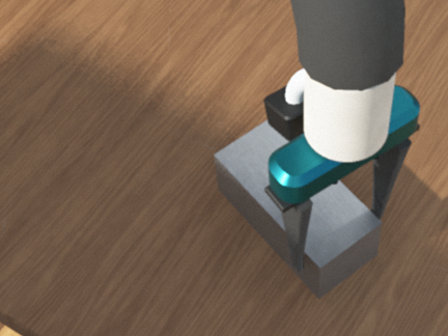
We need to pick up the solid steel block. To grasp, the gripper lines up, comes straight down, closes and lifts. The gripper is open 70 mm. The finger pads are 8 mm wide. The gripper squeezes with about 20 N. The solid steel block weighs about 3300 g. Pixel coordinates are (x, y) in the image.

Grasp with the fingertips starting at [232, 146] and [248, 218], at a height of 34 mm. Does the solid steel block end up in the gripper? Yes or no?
No
